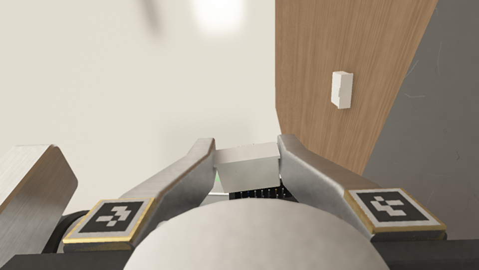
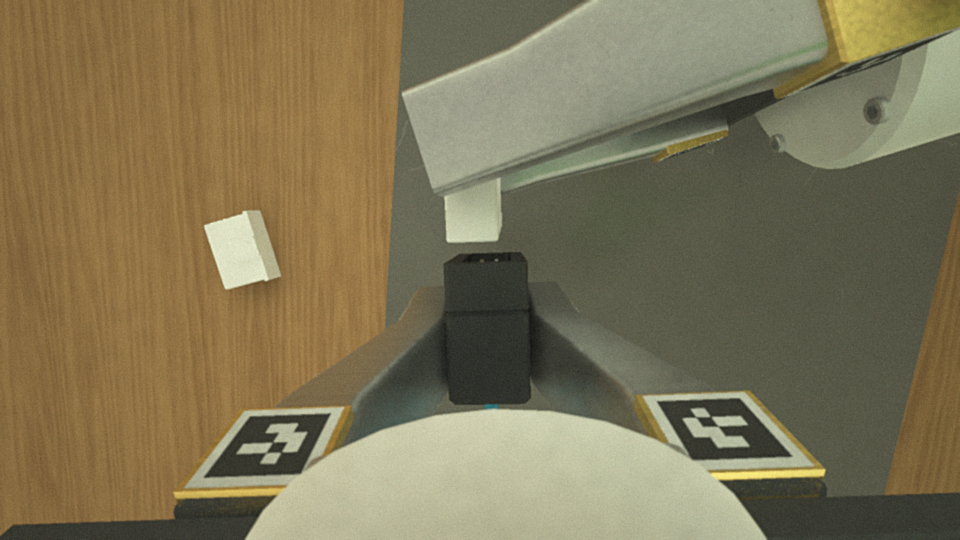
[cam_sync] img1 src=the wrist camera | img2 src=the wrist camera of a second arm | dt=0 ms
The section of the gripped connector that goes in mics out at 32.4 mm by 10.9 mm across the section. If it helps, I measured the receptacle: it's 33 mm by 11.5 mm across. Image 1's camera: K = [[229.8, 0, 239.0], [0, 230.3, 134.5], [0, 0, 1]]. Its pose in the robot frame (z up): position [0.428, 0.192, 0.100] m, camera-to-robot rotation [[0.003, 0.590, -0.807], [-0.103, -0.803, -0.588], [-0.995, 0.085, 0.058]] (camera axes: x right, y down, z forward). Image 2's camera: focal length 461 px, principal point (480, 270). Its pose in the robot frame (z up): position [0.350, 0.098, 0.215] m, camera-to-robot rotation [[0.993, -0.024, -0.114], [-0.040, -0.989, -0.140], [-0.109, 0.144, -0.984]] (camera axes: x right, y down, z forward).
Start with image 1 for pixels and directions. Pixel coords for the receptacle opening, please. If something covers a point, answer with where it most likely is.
(262, 191)

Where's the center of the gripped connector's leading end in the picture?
(251, 182)

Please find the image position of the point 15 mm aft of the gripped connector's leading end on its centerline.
(247, 164)

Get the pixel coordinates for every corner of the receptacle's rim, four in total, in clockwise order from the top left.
(234, 186), (288, 182), (292, 197), (235, 202)

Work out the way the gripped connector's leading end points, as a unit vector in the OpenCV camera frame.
[0.15, 0.79, 0.59]

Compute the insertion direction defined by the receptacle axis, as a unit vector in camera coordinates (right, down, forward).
[0.05, 0.81, 0.59]

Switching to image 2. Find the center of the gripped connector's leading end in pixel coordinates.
(477, 233)

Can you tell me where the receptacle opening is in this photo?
(487, 256)

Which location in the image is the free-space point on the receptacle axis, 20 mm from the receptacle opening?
(485, 178)

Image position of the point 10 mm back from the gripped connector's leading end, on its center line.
(476, 191)

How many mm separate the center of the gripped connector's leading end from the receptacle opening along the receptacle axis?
6.2 mm

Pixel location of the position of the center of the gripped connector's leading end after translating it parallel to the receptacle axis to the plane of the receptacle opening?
(478, 258)

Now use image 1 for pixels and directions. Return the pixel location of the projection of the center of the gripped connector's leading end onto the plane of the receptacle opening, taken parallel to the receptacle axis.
(251, 189)

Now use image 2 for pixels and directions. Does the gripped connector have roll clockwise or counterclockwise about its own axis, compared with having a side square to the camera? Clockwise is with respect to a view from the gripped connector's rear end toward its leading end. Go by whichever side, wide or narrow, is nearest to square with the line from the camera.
clockwise

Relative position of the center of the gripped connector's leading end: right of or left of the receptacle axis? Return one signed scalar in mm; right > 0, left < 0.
-2.4

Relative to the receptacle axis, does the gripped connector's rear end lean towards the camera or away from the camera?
towards

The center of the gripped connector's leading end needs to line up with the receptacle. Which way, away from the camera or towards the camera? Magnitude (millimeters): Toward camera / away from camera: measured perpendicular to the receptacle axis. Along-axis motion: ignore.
6.4 mm away
